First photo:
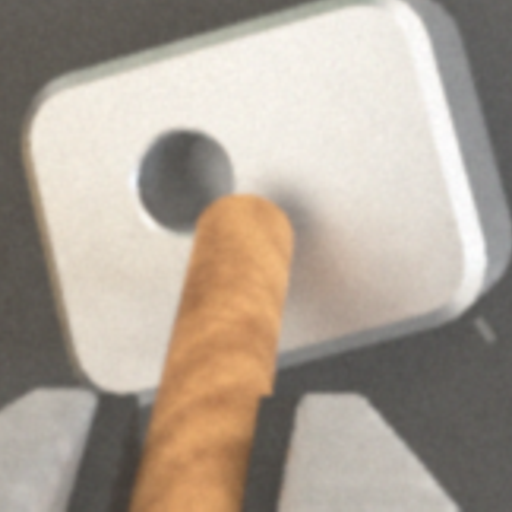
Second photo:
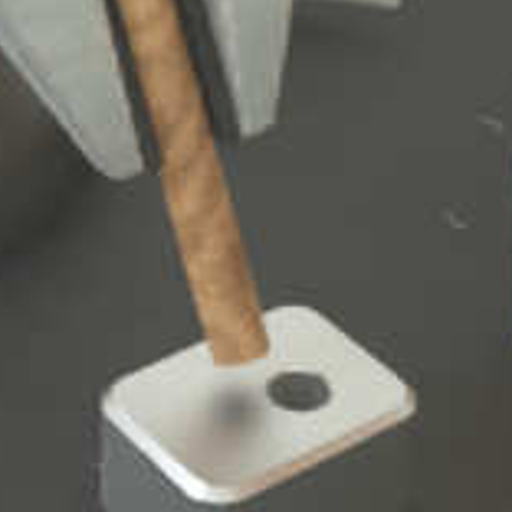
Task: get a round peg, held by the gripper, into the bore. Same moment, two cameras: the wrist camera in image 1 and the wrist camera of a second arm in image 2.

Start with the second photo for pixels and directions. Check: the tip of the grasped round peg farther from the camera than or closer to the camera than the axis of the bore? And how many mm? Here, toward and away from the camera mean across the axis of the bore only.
0.6 mm farther
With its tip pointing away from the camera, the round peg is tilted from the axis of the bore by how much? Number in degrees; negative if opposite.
-18
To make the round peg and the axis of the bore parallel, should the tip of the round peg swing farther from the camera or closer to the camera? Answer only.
farther
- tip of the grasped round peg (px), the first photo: [244, 238]
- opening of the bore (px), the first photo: [182, 182]
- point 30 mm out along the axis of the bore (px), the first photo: [16, 226]
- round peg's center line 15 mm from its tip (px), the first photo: [217, 374]
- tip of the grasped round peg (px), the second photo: [242, 354]
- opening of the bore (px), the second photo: [298, 389]
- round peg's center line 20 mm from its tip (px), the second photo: [191, 177]
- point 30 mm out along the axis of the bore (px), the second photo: [313, 155]
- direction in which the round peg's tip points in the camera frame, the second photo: [0.28, 0.93, 0.23]
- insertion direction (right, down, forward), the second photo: [0.02, 0.83, 0.56]
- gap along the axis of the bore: 3.8 mm
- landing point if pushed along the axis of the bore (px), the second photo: [240, 381]
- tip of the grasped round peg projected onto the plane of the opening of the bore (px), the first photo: [259, 232]
